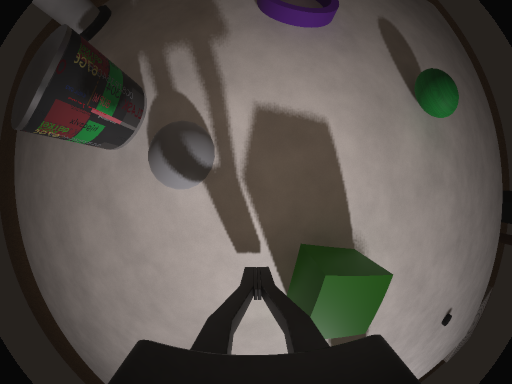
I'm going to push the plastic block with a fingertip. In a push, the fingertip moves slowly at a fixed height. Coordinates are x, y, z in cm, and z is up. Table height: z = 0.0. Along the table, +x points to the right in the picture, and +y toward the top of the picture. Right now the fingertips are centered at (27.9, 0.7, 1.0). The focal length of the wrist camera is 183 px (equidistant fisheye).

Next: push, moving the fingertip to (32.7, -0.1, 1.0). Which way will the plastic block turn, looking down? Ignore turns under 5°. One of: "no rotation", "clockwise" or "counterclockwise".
no rotation
